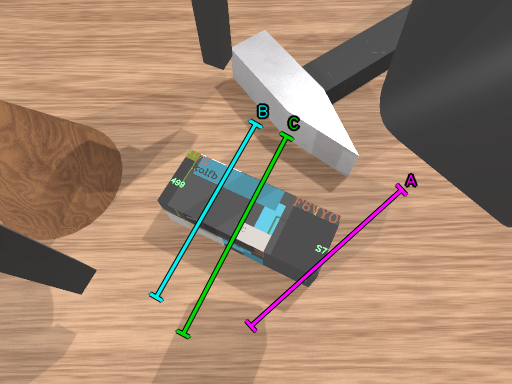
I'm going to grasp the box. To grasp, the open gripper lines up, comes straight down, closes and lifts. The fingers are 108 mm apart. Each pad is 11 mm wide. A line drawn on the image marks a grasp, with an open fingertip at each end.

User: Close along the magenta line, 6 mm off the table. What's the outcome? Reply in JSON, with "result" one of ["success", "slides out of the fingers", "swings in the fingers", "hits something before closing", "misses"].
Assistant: {"result": "slides out of the fingers"}
